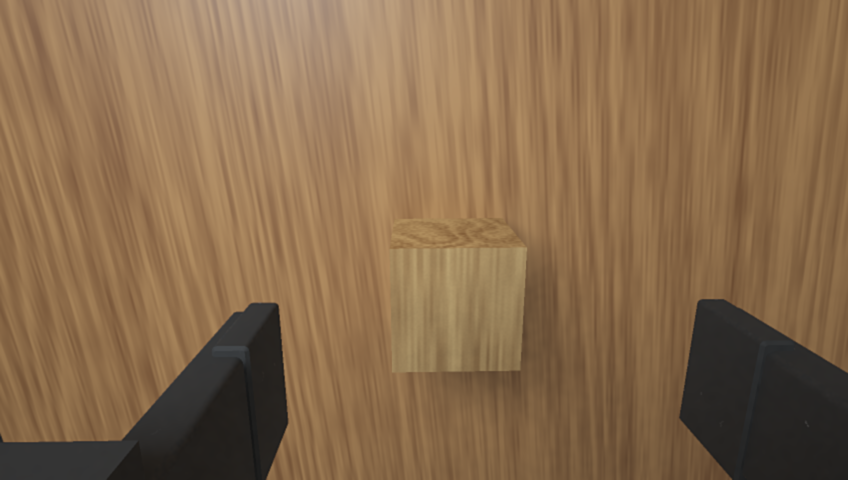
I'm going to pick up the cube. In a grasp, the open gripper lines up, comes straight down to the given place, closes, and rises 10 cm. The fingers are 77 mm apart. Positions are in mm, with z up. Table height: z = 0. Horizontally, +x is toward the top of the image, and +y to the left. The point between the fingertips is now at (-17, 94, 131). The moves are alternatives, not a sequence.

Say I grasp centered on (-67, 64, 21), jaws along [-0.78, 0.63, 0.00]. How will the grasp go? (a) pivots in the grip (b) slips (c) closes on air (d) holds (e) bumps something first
b

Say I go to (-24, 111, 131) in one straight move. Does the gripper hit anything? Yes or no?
No

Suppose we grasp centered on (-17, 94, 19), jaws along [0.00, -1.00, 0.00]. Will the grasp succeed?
Yes

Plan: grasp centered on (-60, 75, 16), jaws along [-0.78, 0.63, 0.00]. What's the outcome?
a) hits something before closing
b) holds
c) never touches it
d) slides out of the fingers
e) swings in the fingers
d

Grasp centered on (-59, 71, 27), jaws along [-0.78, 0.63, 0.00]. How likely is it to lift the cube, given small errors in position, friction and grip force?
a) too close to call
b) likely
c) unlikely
c

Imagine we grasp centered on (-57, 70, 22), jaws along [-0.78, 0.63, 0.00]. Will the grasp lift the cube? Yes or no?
No

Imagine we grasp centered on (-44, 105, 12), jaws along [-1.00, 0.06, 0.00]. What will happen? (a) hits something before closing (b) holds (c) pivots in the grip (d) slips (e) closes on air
b

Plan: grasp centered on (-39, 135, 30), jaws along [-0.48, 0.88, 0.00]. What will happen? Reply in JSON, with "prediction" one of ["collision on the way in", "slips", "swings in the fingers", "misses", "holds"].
{"prediction": "collision on the way in"}
